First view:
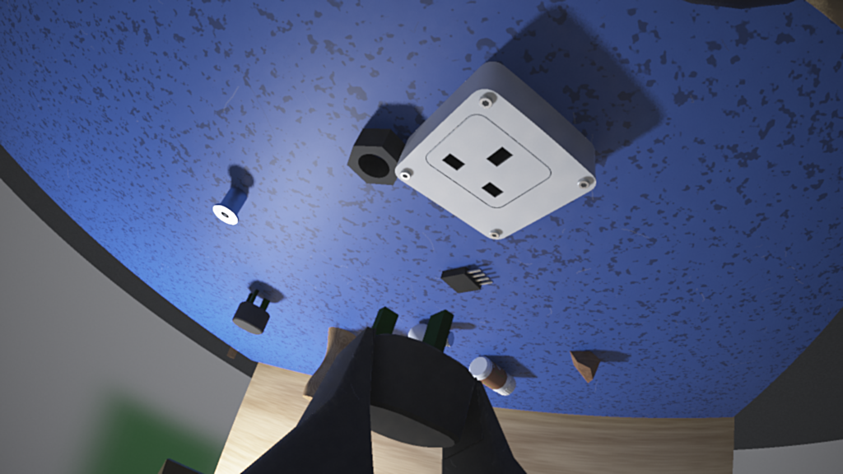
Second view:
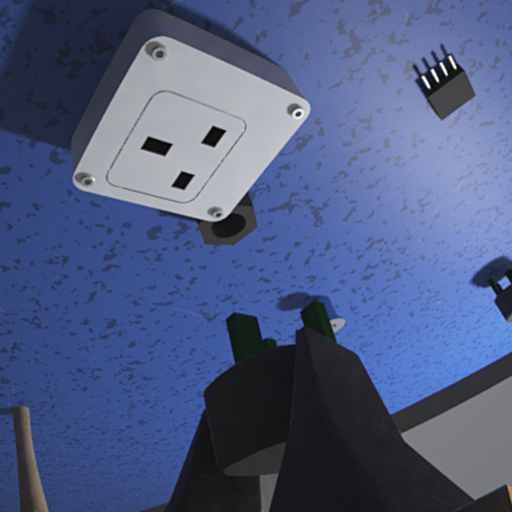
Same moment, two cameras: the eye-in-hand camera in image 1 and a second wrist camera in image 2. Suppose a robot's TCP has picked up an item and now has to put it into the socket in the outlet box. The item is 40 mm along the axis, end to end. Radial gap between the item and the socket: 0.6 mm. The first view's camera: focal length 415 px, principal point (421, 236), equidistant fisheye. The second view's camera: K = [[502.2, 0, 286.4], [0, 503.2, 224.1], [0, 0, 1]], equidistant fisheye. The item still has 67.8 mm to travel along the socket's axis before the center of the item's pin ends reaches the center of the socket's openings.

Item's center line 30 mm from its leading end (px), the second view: (287, 419)
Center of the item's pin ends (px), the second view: (262, 320)
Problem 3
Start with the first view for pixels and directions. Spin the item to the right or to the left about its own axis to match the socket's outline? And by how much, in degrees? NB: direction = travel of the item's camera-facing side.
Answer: Left, 2°
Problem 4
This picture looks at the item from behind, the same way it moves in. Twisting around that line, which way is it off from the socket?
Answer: Clockwise.
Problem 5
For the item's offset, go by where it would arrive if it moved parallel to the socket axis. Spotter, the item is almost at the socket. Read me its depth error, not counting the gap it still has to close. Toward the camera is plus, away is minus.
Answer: -11 mm
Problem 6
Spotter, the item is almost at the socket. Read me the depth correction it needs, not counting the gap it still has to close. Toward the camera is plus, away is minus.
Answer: +11 mm
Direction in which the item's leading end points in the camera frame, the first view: [0.28, -0.73, 0.63]
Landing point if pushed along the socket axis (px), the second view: (205, 163)
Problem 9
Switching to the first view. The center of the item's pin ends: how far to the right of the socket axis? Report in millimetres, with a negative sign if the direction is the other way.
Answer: -7
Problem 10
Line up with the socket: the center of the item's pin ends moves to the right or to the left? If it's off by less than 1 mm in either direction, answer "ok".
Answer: Right
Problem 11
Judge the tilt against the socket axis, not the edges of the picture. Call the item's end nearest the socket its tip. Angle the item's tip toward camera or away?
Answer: toward
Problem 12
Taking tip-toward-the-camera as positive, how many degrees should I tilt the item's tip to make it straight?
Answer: 5 degrees
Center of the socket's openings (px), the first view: (487, 165)
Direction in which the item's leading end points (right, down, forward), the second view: [-0.24, -0.76, 0.60]
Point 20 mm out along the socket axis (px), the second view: (186, 191)
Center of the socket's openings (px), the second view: (175, 152)
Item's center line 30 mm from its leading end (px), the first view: (403, 398)
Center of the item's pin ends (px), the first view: (429, 319)
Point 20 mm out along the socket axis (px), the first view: (479, 201)
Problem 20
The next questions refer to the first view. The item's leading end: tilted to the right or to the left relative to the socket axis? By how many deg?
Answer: Right, 2°
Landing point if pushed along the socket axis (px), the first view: (467, 179)
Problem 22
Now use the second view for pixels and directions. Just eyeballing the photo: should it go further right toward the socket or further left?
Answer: It should go further left.
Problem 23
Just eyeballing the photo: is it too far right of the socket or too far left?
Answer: It's too far right.
